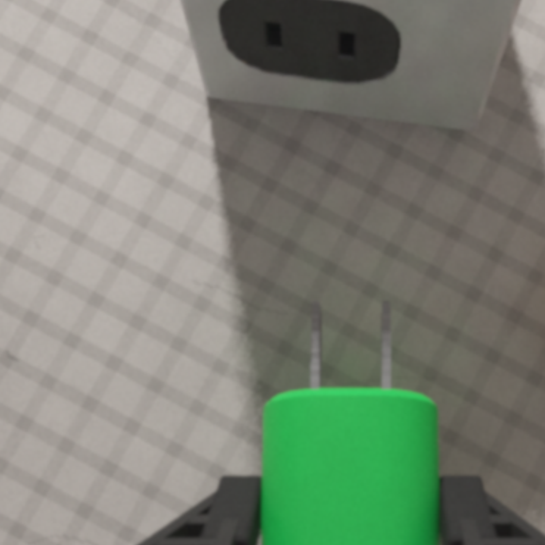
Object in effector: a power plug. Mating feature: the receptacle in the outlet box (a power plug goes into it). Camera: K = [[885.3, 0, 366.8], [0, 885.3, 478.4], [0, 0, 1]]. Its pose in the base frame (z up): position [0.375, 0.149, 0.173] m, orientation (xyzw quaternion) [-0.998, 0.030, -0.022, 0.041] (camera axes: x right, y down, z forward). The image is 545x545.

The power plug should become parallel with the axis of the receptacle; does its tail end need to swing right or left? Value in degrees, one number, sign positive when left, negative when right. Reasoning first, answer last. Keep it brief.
Tip at (351, 306)
30 mm back along its center line: (350, 466)
If it were straight, that would be at (332, 467)
The difference has a component of 17.3 px right
At about 5.55 px/mm, that's 17.3 / 5.55 = 3.1 mm
Its tail end leans asin(3.1 / 30) = 6° that way, so its tip points left
Answer: +6

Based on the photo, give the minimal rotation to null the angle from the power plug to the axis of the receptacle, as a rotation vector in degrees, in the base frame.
[4, -1, -6]

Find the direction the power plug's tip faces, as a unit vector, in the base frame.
[0.06, 1.00, -0.07]

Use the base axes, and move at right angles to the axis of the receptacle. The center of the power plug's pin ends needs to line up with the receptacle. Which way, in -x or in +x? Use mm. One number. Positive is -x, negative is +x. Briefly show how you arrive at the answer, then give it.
Move right ≈ -12.8 mm, along [0.98, -0.17, -0.05]
Move away from the camera ≈ -11.7 mm, along [-0.05, 0.01, -1.00]
x: -12.8 × 0.98 + -11.7 × -0.05 = -12.0 mm
Answer: +12.0

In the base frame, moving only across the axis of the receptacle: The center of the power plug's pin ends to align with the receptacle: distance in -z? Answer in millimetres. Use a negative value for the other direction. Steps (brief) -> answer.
Move right ≈ -12.8 mm, along [0.98, -0.17, -0.05]
Move away from the camera ≈ -11.7 mm, along [-0.05, 0.01, -1.00]
z: -12.8 × -0.05 + -11.7 × -1.0 = 12.3 mm
Answer: -12.3

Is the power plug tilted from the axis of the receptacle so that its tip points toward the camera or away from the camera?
Away

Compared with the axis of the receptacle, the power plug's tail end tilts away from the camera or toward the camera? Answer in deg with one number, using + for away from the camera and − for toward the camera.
-4

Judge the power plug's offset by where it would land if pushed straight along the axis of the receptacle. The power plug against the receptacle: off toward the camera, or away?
away
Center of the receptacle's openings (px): (310, 41)
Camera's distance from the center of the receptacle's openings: 17.2 cm
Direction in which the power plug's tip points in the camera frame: [0.00, -0.99, 0.15]
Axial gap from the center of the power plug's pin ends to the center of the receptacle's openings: 42.3 mm
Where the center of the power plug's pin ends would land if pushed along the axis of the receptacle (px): (376, 87)
